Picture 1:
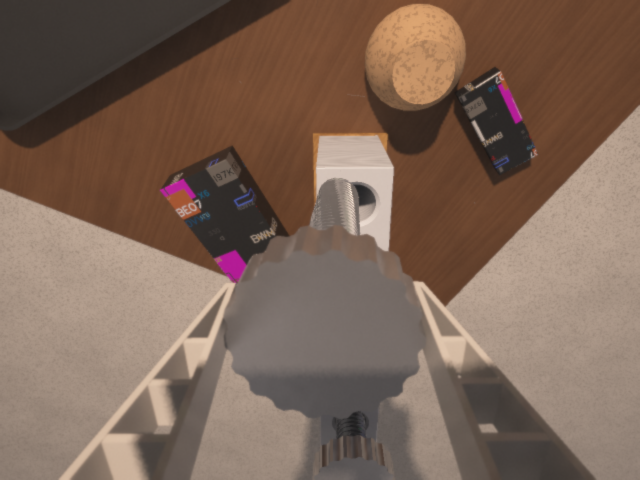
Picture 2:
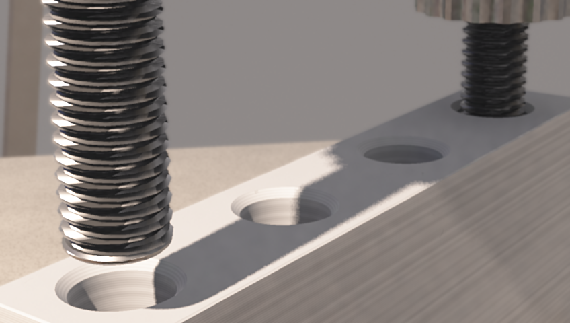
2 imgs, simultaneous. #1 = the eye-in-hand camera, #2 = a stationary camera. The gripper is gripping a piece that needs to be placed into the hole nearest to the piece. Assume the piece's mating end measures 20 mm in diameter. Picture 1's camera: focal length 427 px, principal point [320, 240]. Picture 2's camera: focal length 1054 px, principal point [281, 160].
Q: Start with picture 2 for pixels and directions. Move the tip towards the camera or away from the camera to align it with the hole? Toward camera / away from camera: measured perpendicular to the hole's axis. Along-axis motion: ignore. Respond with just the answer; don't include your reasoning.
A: Away

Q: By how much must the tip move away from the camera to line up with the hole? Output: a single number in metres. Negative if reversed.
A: 0.0133

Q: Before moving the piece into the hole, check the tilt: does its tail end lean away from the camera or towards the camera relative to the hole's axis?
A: Towards

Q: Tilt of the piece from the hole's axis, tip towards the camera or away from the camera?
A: Away
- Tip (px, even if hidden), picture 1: [337, 197]
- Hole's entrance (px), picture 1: [356, 205]
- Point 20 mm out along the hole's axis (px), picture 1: [358, 219]
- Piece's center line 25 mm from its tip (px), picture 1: [336, 214]
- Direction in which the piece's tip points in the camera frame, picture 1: [0.07, -0.39, 0.92]
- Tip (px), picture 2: [117, 242]
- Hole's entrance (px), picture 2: [121, 282]
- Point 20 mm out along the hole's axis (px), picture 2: [114, 183]
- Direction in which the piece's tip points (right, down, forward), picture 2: [0.00, 0.93, 0.36]
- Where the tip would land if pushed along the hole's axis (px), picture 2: [122, 313]
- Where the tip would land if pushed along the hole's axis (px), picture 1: [337, 188]

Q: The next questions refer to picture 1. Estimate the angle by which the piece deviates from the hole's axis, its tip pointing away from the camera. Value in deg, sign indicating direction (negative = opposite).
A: 2

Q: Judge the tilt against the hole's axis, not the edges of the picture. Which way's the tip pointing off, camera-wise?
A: Away from the camera.
